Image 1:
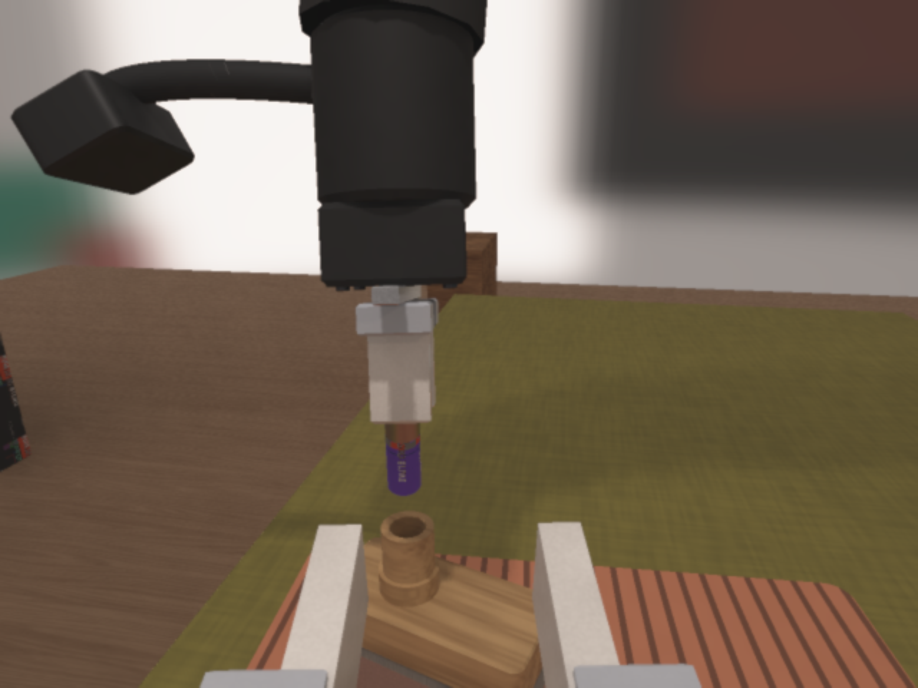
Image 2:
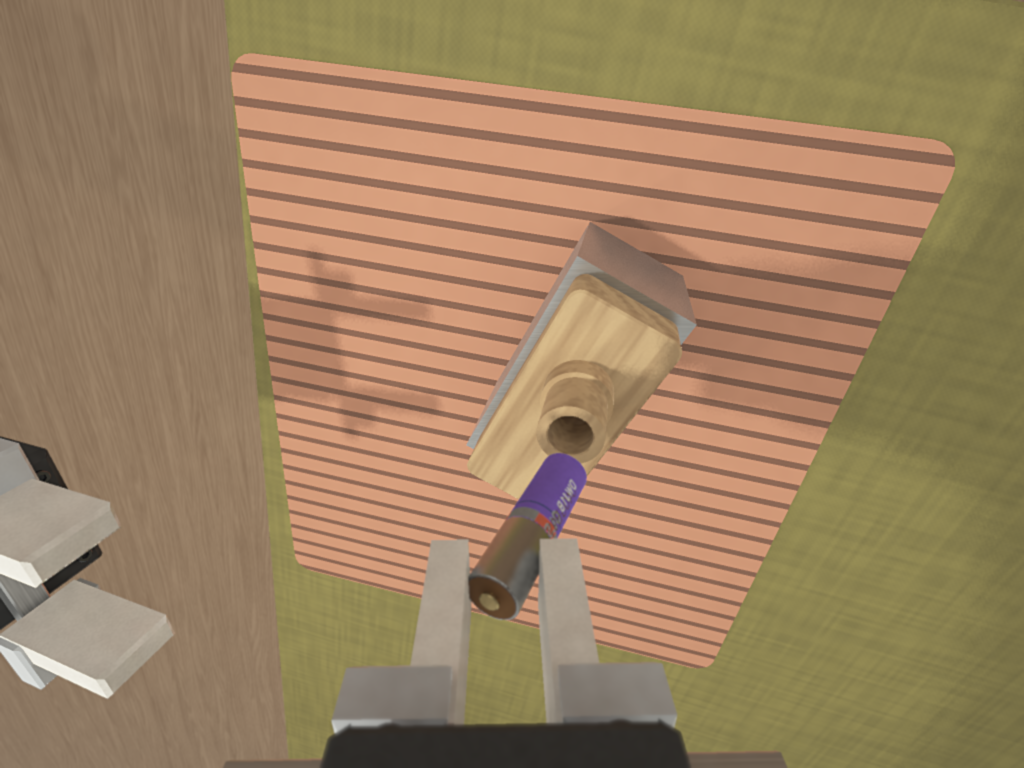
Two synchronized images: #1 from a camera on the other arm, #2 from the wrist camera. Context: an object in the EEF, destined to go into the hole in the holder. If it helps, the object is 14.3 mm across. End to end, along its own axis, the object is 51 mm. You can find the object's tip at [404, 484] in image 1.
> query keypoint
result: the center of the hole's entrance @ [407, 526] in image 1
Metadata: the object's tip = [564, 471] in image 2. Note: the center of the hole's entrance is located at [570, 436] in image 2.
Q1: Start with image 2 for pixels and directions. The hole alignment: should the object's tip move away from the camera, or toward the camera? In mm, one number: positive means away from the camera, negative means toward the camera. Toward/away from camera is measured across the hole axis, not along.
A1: 0.8

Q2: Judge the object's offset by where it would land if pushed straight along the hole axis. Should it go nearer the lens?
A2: No
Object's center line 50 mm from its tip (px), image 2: [490, 598]
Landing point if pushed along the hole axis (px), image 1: [405, 525]
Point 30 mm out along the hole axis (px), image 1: [405, 466]
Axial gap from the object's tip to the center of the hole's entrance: 20.9 mm
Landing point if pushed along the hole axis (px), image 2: [571, 434]

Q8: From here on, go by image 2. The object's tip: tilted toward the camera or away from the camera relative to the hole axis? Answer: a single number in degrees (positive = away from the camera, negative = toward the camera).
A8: -2.9

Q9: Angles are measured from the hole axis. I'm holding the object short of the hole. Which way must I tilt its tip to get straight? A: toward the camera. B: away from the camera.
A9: B

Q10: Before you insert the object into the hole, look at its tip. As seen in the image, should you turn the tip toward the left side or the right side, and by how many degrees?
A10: The left side, 13.1 degrees

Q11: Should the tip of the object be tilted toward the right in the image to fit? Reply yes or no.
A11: no
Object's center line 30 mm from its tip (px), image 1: [402, 430]
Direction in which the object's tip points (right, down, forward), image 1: [-0.02, 0.85, 0.53]
